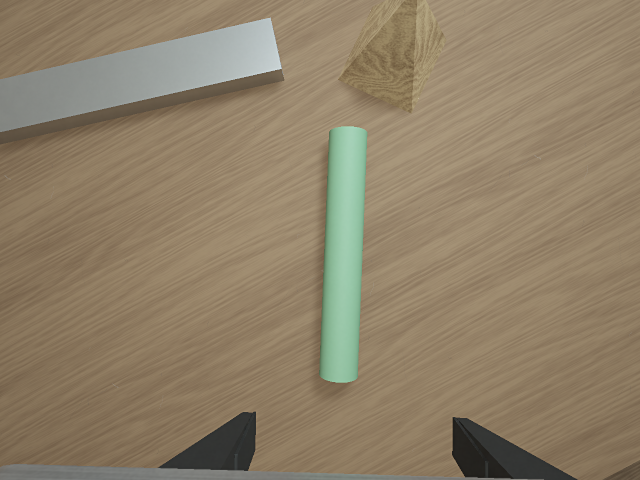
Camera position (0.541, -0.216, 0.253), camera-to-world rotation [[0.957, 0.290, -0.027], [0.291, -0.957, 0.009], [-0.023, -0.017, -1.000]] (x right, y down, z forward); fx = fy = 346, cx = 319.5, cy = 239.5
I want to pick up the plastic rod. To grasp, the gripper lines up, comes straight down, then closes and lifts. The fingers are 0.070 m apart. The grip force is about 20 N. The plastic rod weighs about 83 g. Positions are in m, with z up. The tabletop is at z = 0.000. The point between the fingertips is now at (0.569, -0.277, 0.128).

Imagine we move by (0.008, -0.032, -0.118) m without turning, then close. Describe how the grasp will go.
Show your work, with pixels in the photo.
Open fingertips: (288, 387) and (388, 390)
Their height above the table: 0.010 m
Way in: clear.
Between the pads: nothing. They close 0.004 m to the side of it.
Answer: The fingers miss it, and close on air.

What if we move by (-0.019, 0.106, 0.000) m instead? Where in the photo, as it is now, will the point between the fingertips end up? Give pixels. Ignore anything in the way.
(386, 135)

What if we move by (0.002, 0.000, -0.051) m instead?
(349, 379)

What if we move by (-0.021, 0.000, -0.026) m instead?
(302, 385)

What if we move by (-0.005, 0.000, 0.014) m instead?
(340, 452)
